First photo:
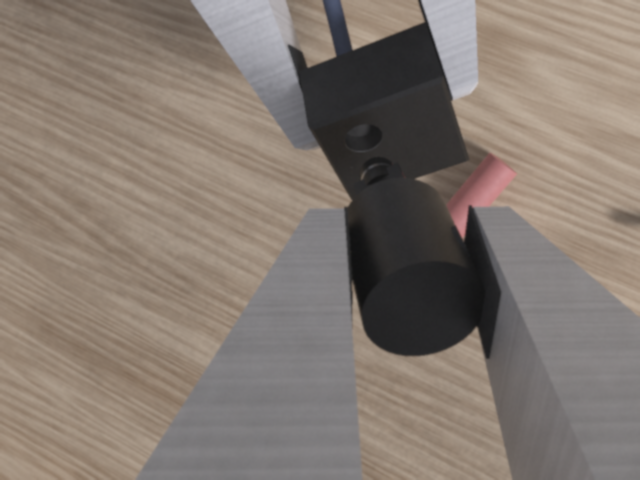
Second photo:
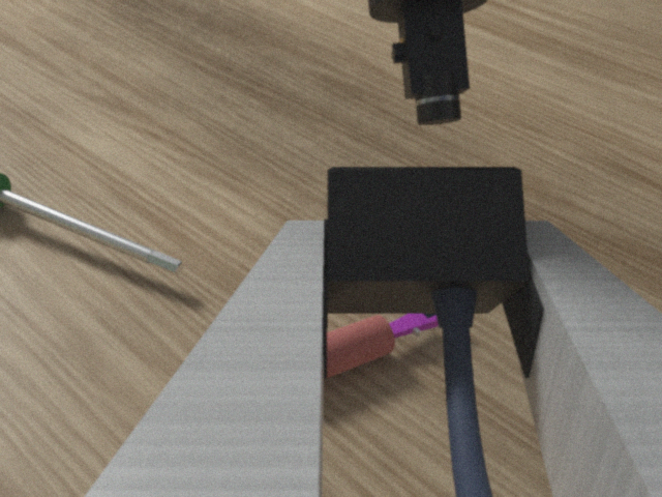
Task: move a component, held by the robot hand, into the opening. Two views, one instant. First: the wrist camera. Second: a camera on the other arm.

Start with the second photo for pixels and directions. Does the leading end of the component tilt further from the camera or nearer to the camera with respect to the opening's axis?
further
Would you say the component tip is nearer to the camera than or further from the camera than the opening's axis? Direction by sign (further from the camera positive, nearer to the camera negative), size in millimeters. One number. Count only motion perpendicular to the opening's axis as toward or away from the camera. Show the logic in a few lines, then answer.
The second photo: leading end at (439, 122), opening at (449, 183)
The first photo: leading end at (376, 171), opening at (363, 138)
Let g be the gap along the axis, d the offset away from the second photo's camera, and s the offset to the right in the second photo
s ≈ -1.2 mm
In the second photo it looks 11.3 mm out along the axis: 0.94 g - 0.34 d = 11.3
In the first photo it looks 7.9 mm out along the axis: 0.74 g + 0.68 d = 7.9
Solving: g = 11.6 mm, d = -1.1 mm
Final answer: -1.1
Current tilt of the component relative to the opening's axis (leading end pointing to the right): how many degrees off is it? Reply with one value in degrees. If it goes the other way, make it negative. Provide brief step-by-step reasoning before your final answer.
Leading end at (439, 122)
20 mm back along its center line: (429, 11)
If it were straight, that would be at (435, 24)
The difference has a component of 5.5 px to the left
At about 5.47 px/mm, that's 5.5 / 5.47 = 1.0 mm
Its back end leans asin(1.0 / 20) = 3° that way, so its leading end points to the right
Final answer: 3
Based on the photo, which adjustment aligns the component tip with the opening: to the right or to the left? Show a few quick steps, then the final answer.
Leading end at (439, 122), opening at (449, 183)
Gap along the axis ≈ 11.6 mm
Pushed straight in, it lands at (442, 182)
Its miss has a component of 6.9 px to the left
Scale that way ≈ 5.67 px/mm
Offset = 6.9 / 5.67 = 1.2 mm
Final answer: right
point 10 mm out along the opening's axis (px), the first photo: (370, 170)
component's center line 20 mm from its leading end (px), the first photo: (393, 221)
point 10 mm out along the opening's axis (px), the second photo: (446, 132)
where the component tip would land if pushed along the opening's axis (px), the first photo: (368, 134)
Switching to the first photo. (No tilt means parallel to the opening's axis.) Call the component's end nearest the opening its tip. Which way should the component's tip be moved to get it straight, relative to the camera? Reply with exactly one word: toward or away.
toward
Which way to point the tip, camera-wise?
Toward the camera.
